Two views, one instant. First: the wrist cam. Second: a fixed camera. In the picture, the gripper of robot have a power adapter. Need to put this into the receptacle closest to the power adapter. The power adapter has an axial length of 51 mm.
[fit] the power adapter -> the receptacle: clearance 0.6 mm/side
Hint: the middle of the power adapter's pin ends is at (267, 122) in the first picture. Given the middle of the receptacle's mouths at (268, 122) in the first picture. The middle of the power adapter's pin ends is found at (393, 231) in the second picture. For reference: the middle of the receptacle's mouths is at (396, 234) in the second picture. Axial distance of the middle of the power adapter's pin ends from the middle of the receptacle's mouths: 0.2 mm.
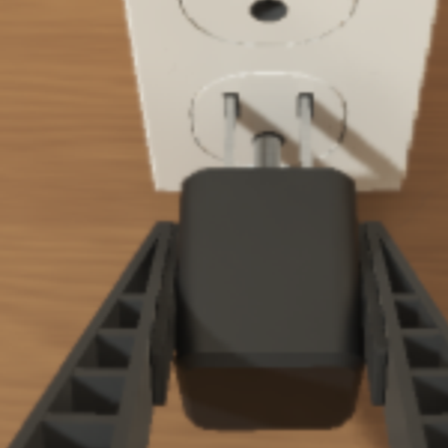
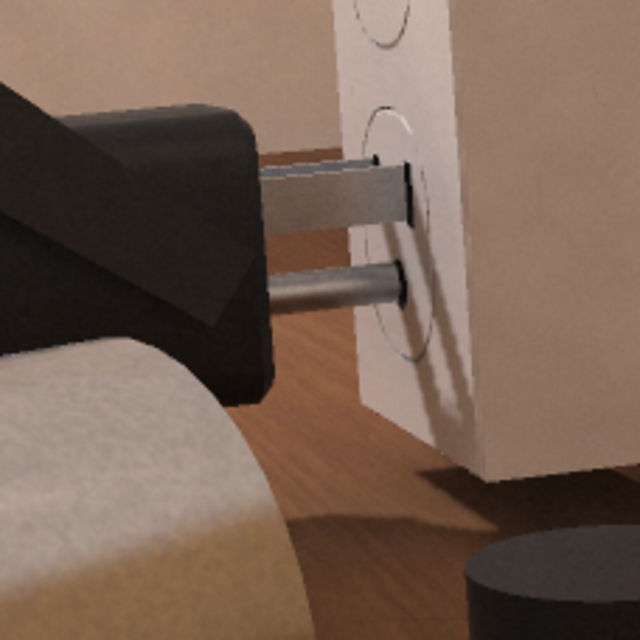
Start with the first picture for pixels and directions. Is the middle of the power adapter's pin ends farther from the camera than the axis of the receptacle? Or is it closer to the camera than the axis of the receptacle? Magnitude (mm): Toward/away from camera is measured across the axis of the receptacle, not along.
0.3 mm closer
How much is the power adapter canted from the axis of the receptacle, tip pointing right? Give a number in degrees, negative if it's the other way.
0
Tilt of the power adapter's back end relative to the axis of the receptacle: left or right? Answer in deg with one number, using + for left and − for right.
0
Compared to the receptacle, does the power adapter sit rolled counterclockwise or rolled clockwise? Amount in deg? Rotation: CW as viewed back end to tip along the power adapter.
0°
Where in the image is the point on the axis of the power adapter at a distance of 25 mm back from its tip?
(268, 249)
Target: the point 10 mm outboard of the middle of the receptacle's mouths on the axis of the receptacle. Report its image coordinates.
(268, 170)
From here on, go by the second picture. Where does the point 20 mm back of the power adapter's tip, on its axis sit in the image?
(226, 249)
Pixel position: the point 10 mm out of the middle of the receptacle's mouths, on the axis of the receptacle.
(313, 242)
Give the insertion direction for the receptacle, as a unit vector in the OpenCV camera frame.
[0.98, -0.09, 0.19]
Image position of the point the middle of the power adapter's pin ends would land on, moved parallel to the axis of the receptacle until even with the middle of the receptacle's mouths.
(395, 231)
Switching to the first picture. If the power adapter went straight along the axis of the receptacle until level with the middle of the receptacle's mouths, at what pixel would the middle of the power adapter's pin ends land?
(267, 121)
